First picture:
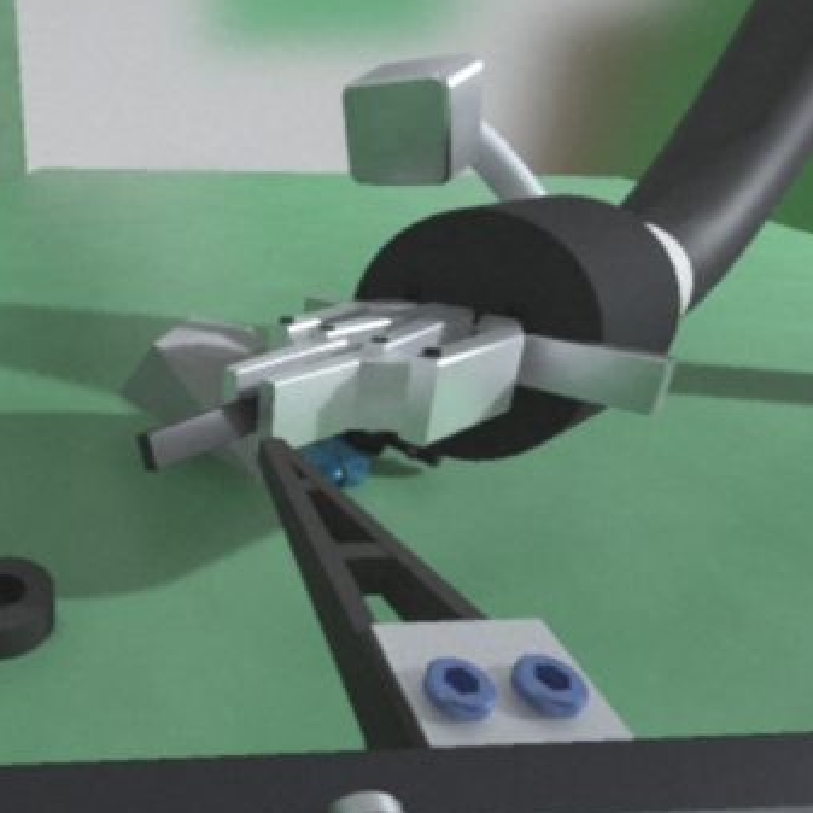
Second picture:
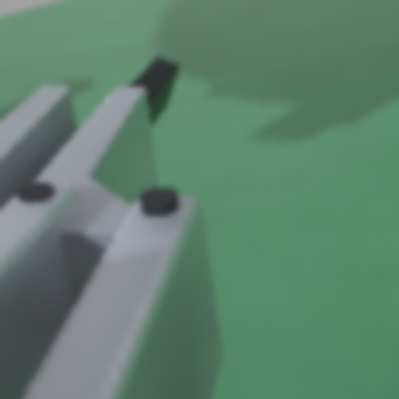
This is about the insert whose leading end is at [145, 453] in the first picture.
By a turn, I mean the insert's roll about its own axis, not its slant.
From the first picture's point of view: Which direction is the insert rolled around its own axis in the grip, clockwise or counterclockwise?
Counterclockwise
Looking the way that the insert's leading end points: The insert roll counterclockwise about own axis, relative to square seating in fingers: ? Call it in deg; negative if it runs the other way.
-22
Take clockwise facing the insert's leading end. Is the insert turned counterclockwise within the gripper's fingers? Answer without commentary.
Yes
